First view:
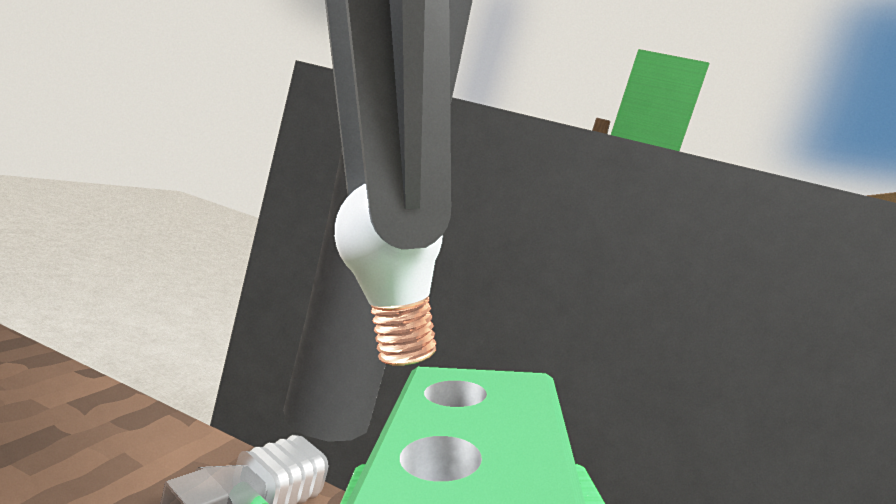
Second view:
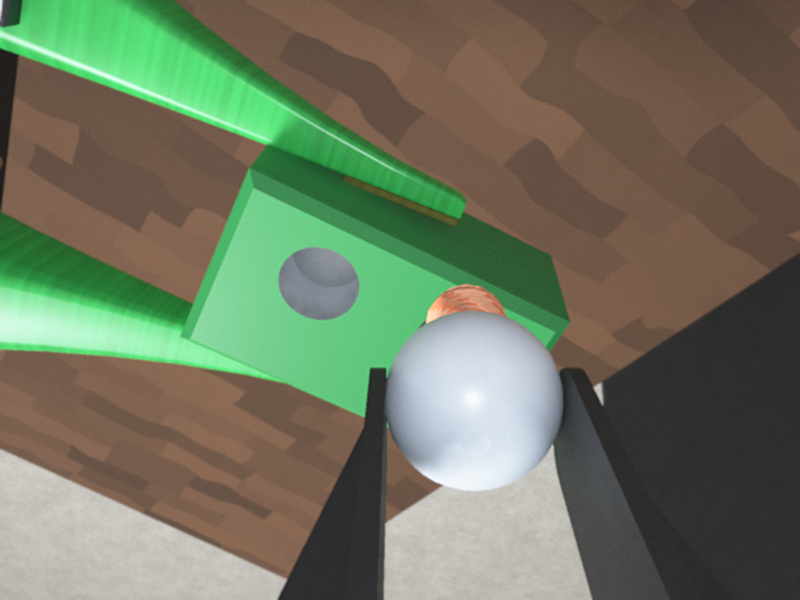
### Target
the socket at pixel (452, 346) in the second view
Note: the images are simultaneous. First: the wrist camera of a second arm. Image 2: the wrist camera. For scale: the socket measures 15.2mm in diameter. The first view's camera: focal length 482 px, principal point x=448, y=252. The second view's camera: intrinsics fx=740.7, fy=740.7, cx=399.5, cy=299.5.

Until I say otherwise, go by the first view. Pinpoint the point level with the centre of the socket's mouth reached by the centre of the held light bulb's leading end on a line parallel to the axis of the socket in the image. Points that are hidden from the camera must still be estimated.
x=407, y=395
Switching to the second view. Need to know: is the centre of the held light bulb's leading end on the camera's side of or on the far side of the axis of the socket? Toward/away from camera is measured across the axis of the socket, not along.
camera's side
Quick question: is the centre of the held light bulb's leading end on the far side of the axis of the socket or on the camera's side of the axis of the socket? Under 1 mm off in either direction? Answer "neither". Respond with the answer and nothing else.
camera's side
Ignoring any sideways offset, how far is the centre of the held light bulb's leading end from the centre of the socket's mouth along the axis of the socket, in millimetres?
10 mm
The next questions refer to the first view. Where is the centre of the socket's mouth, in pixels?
x=455, y=392
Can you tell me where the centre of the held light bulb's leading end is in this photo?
x=407, y=354
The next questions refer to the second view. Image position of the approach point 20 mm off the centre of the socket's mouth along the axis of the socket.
x=452, y=408
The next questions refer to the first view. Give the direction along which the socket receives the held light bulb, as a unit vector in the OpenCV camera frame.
[-0.01, 0.99, 0.14]
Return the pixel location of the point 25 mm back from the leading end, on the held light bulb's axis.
x=392, y=251
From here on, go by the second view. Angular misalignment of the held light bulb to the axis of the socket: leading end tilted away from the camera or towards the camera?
away
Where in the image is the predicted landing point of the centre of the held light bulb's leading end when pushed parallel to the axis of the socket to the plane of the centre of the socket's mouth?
x=465, y=293
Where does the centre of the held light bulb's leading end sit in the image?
x=466, y=321
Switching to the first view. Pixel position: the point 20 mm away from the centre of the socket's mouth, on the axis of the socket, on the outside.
x=456, y=312
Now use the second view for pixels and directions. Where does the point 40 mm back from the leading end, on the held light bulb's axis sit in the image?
x=476, y=439
